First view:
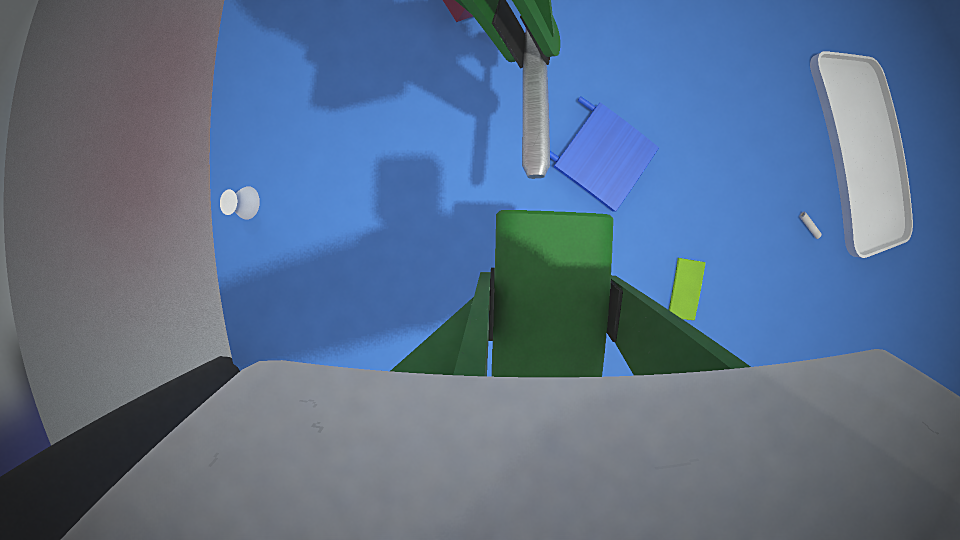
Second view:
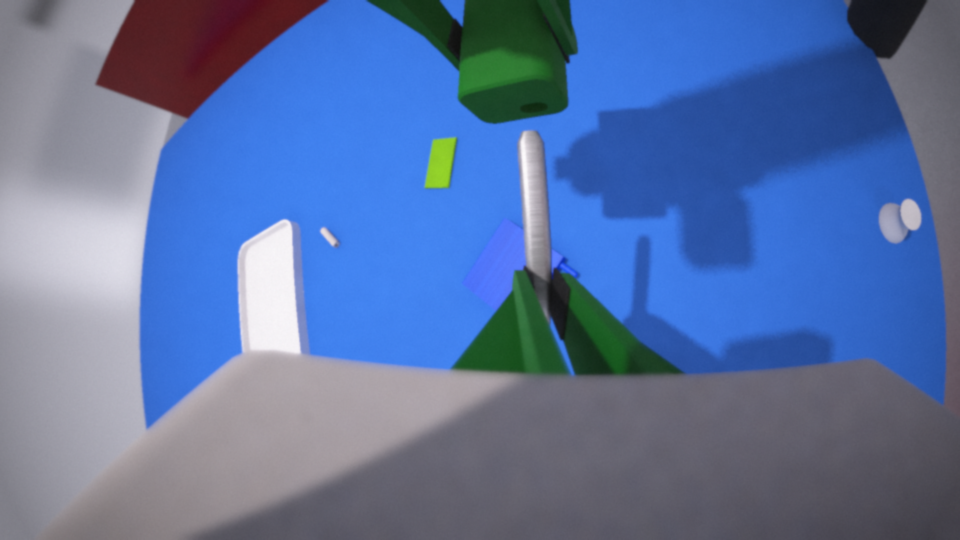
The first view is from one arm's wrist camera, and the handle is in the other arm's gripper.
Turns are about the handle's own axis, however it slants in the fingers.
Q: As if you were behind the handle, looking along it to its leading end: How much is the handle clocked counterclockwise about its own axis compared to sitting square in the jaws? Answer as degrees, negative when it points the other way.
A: 8

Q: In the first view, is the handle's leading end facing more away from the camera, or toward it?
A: Toward
